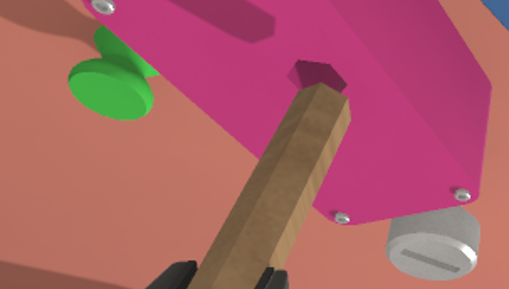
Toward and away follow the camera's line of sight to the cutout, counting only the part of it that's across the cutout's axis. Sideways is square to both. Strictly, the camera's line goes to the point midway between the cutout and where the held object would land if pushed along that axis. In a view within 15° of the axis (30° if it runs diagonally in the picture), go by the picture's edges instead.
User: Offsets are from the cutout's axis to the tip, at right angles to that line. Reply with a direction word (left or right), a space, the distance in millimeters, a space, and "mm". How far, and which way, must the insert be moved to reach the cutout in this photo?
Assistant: left 3.3 mm
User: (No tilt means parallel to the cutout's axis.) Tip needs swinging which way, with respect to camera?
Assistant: Toward the camera.
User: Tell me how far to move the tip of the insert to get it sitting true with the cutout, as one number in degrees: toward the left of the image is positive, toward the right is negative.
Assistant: 7.4°
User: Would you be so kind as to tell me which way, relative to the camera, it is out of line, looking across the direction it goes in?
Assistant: Toward the camera
